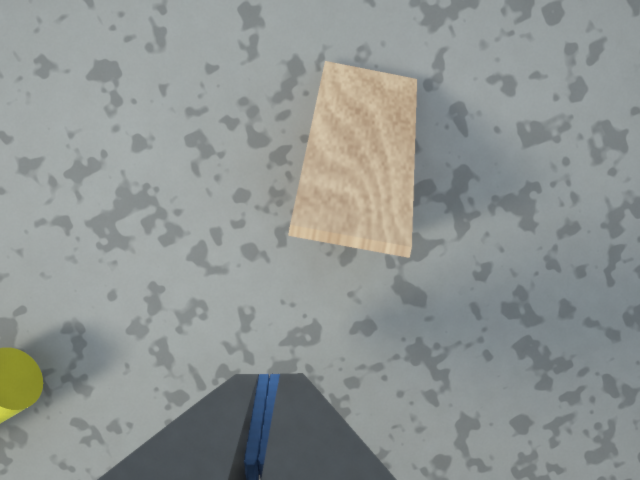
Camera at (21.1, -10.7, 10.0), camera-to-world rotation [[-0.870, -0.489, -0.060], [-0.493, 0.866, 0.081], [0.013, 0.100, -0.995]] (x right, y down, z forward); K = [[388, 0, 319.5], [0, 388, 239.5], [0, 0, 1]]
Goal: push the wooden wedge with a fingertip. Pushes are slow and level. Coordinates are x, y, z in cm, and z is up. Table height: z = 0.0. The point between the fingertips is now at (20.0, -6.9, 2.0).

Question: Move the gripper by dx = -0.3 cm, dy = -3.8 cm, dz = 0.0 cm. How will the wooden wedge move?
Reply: It slides, and turns counterclockwise by about 15° (seen from above).
